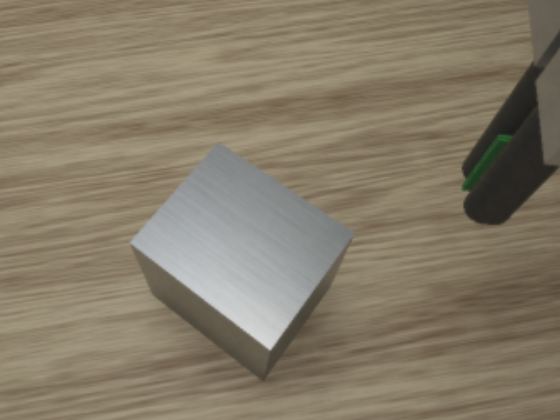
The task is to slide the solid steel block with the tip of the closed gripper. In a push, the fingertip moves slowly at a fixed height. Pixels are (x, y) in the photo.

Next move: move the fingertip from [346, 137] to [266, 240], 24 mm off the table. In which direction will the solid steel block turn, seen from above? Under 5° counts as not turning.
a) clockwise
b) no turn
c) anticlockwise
b
